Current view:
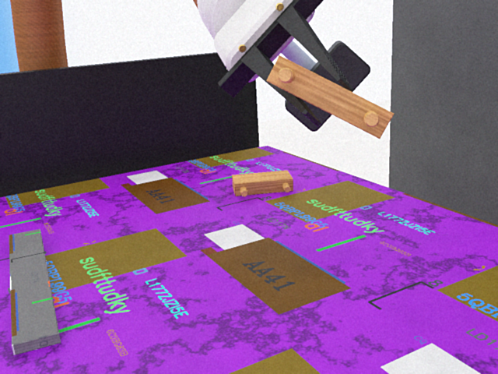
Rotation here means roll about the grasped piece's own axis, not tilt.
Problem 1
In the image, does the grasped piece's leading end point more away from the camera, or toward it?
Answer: Toward
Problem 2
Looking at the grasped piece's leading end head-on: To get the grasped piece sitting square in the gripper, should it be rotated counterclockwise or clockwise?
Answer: Clockwise
